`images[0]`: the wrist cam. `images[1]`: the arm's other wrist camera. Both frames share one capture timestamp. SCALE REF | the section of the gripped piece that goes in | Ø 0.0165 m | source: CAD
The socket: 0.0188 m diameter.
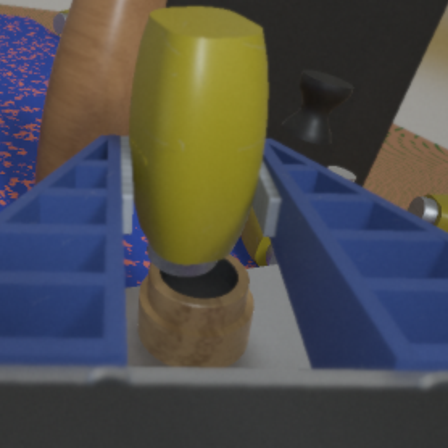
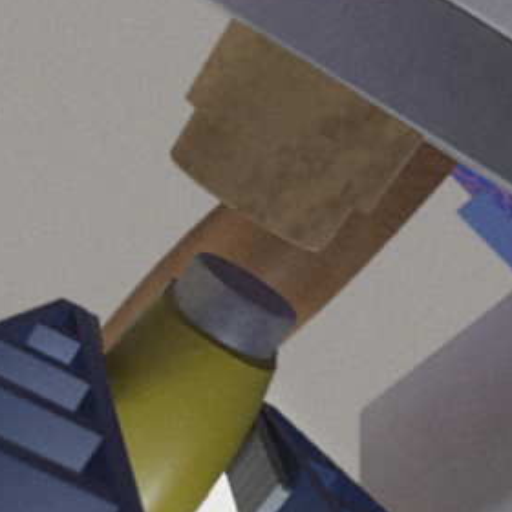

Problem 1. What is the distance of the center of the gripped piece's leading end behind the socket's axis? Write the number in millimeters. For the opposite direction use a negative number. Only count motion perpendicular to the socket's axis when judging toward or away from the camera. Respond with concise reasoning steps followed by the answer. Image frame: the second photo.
The second photo: tip at (247, 284), socket at (245, 201)
The first photo: tip at (182, 255), socket at (198, 272)
Let g be the gap along the axis, d the offset away from the second photo's camera, and s the offset to the right in the second photo
s ≈ 6.6 mm
In the second photo it looks 9.0 mm out along the axis: 0.99 g - 0.13 d = 9.0
In the first photo it looks 3.4 mm out along the axis: 0.8 g + 0.52 d - 0.31 s = 3.4
Solving: g = 8.7 mm, d = -2.9 mm
Answer: -2.9
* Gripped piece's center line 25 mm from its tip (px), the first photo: (191, 159)
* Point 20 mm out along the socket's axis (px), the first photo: (206, 202)
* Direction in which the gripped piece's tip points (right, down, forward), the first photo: [-0.03, 0.89, 0.46]
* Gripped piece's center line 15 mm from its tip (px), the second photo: (188, 371)
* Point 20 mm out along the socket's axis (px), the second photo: (166, 320)
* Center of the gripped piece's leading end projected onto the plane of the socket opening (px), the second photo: (285, 230)
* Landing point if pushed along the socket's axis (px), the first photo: (179, 285)
